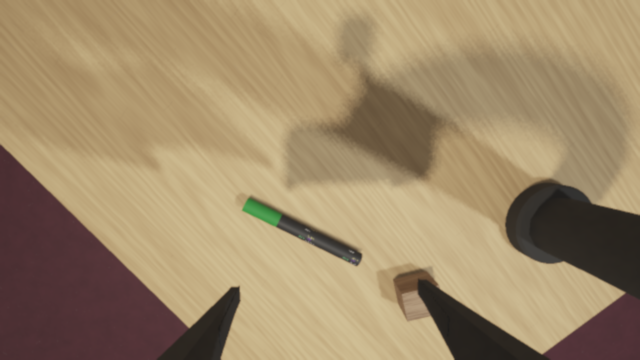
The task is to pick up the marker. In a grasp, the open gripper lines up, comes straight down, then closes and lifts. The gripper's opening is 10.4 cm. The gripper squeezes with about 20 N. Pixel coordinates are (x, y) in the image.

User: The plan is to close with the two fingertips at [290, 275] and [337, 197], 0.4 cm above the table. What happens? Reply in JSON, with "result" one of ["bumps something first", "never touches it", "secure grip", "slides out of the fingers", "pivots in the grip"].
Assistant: {"result": "secure grip"}
